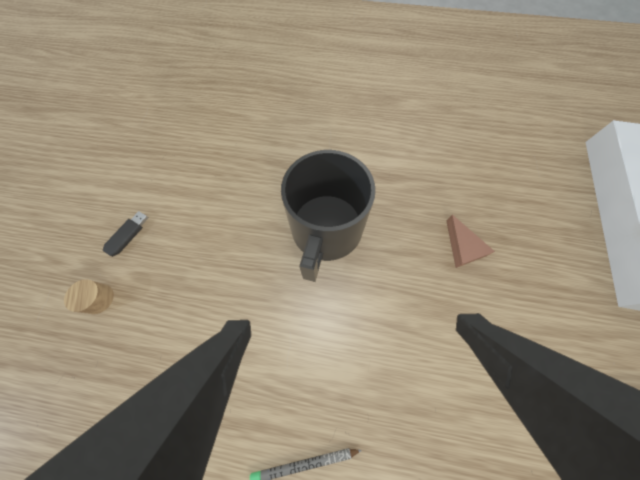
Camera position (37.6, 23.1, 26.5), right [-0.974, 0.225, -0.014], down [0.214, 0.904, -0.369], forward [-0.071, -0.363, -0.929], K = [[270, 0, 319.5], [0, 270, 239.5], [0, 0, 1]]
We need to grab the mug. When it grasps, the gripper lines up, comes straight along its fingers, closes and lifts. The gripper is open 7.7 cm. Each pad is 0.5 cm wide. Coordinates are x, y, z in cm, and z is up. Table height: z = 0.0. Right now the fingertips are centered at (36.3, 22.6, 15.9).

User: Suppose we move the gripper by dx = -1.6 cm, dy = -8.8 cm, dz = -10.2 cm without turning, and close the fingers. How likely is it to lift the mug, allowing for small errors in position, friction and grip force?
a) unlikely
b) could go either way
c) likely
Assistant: b
